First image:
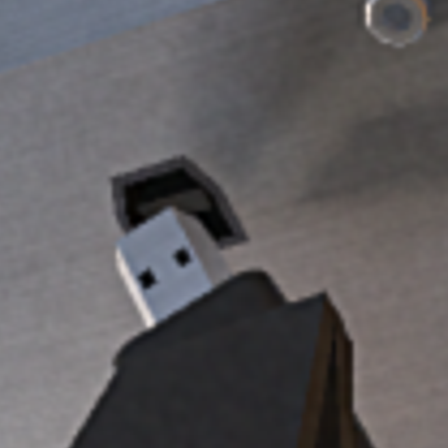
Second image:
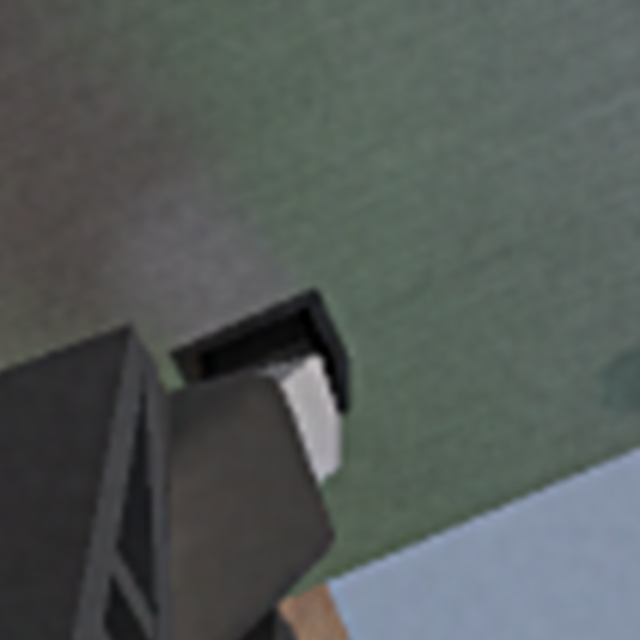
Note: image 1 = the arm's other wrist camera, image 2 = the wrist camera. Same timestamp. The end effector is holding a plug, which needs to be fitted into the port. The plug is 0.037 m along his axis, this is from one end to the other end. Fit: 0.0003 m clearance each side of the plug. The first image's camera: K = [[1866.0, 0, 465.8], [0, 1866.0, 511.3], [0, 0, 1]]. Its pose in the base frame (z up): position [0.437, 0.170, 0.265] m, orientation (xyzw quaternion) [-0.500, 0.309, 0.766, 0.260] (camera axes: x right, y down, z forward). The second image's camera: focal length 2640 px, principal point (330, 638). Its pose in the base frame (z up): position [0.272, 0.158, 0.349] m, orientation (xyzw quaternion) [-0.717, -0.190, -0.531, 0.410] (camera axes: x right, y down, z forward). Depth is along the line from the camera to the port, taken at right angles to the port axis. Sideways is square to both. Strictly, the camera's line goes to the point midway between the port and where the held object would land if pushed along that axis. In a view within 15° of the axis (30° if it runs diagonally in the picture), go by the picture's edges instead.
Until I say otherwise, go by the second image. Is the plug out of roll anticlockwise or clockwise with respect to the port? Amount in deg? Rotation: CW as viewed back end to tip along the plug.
0.0 degrees

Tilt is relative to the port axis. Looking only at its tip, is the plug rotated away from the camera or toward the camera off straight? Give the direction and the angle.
Away from the camera, 20.5°

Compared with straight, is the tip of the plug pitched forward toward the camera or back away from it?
The tip is pitched back away from the camera.

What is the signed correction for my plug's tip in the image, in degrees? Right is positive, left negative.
-26.9°

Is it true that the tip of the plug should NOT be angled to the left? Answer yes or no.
no
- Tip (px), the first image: (160, 245)
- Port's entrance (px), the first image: (172, 212)
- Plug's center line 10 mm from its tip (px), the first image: (201, 325)
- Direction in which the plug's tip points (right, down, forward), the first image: [-0.43, -0.75, 0.51]
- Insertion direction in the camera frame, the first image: [0.09, -0.67, 0.73]
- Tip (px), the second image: (283, 421)
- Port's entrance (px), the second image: (271, 378)
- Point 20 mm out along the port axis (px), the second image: (319, 550)
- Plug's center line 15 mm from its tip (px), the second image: (187, 499)
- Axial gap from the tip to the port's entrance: 5.3 mm
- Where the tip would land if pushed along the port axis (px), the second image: (271, 378)
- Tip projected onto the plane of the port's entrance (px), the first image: (172, 211)
